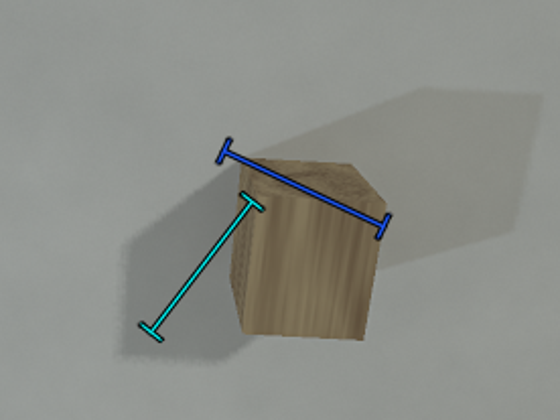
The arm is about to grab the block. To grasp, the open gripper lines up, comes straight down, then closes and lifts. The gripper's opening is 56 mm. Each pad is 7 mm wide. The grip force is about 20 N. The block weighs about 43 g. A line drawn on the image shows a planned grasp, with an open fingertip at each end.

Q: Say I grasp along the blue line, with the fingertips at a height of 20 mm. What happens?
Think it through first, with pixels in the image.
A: Open fingertips: [224, 151] and [383, 226]
Way in: clear.
The fingers overlap it by 27 mm from their tips.
Width at the pads: 40 mm
Once gripped, the pads press on it about 10° from head-on.
Weight: about 43 g
Center of mass: [299, 244], 17 mm horizontally from the middle of where it's gripped
The pads can hold that.
Answer: It's held firmly, and lifts cleanly.
